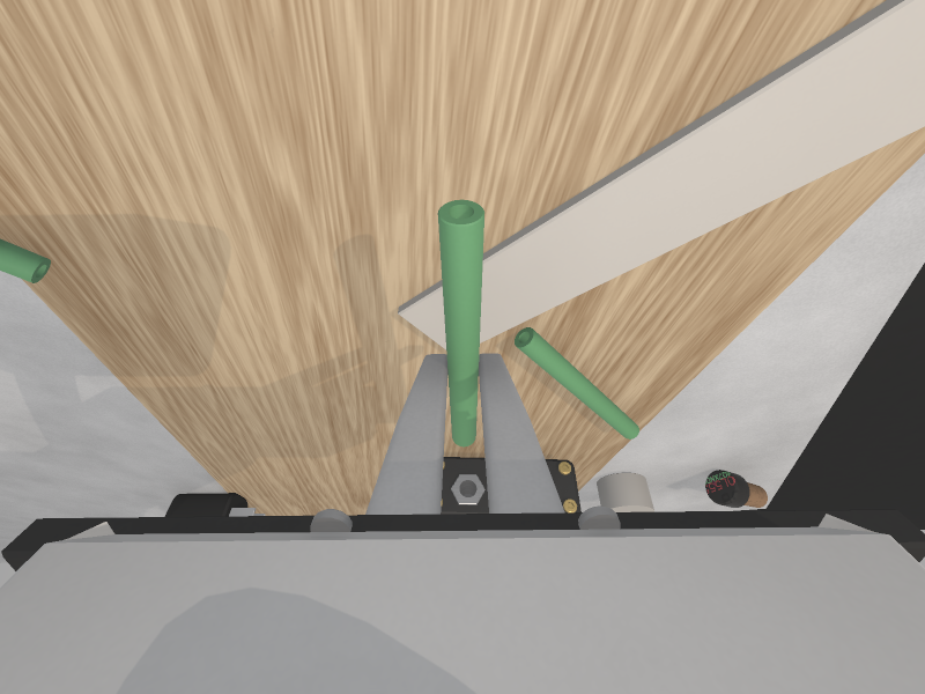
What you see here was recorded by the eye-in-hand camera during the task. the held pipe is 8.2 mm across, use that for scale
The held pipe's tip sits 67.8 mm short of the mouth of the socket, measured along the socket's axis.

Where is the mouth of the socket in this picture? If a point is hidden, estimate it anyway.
(468, 488)
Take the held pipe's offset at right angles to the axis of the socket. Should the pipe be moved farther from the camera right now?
Yes
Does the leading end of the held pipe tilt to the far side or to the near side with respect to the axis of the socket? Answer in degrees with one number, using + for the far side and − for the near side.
0
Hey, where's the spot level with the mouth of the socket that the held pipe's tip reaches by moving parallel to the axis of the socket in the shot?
(464, 501)
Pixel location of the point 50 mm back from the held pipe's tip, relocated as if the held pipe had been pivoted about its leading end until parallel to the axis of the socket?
(462, 340)
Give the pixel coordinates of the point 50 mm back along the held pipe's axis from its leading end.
(462, 340)
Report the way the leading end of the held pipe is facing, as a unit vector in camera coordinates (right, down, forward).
[0.01, 0.64, 0.77]
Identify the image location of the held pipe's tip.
(464, 435)
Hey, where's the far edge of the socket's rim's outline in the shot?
(468, 480)
